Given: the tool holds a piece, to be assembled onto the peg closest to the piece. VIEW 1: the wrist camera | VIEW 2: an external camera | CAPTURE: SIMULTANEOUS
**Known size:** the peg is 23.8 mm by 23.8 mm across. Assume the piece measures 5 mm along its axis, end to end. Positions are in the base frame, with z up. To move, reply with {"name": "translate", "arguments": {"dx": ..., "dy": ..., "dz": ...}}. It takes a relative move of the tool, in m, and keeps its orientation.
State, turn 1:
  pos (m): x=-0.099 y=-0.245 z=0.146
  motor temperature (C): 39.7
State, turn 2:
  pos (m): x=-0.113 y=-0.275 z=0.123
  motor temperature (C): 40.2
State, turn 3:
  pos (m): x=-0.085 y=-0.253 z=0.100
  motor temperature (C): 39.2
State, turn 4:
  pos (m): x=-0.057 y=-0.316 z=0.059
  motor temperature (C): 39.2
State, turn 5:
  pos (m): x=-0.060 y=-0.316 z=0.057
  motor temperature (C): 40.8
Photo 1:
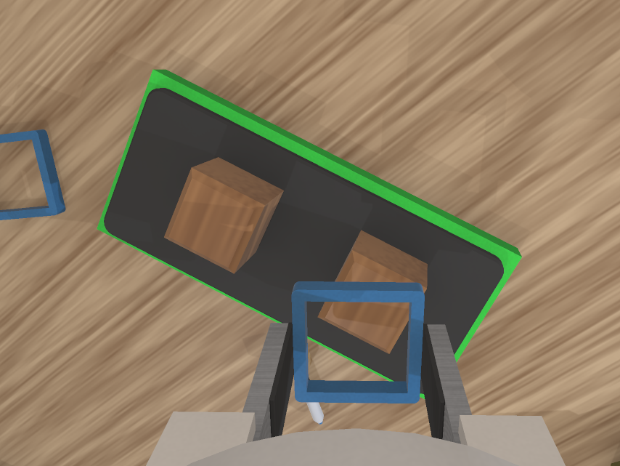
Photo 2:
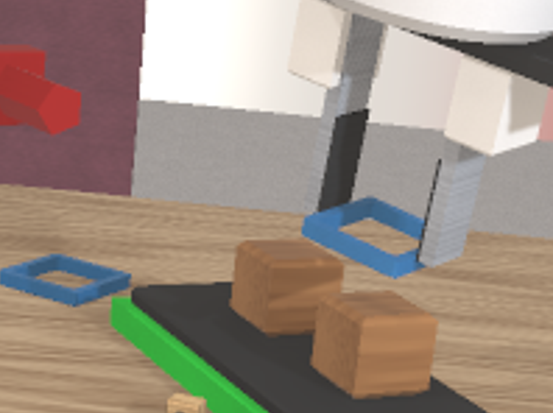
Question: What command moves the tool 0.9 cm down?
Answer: {"name": "translate", "arguments": {"dx": 0.000, "dy": 0.000, "dz": -0.009}}
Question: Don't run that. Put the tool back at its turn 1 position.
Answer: {"name": "translate", "arguments": {"dx": -0.039, "dy": 0.071, "dz": 0.089}}
